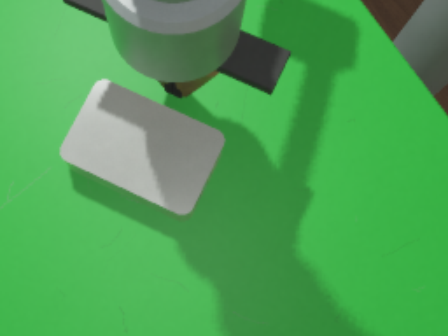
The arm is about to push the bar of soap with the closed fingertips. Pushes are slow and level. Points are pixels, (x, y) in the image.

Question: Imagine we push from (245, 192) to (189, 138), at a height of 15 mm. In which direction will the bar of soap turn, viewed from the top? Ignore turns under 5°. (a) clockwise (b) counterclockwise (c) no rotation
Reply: b
